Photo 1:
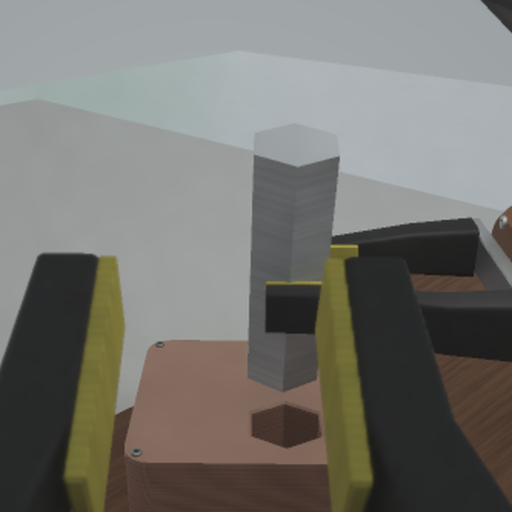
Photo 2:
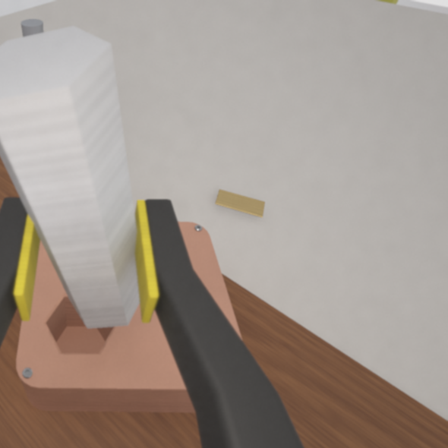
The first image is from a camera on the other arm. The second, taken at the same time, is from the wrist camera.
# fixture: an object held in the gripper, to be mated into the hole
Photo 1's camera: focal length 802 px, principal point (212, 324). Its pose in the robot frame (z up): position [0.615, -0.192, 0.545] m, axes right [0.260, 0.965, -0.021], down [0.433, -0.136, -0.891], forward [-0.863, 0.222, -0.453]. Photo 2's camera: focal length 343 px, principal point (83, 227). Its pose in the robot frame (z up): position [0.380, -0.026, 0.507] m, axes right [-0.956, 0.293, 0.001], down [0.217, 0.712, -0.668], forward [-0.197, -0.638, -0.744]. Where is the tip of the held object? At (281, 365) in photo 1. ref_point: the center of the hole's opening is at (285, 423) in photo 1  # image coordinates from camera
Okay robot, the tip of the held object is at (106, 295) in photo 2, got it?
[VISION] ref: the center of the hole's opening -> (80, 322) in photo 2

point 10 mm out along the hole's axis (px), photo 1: (286, 402)
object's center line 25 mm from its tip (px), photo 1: (284, 317)
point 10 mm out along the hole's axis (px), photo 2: (80, 311)
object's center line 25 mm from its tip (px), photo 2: (95, 261)
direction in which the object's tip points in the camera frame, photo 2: [0.20, 0.64, 0.74]
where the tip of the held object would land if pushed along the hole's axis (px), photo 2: (104, 319)
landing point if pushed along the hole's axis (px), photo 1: (280, 408)

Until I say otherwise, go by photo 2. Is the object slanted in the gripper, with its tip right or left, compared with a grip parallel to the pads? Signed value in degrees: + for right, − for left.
12

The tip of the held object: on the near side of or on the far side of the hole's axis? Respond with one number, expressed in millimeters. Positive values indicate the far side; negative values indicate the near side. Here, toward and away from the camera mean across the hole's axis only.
2.2

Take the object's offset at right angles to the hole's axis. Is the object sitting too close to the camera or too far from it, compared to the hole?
Too far

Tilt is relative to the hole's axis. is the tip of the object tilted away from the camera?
yes

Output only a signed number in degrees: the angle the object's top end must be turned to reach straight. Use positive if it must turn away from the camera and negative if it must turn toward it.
2

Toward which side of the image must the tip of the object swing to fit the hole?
Left
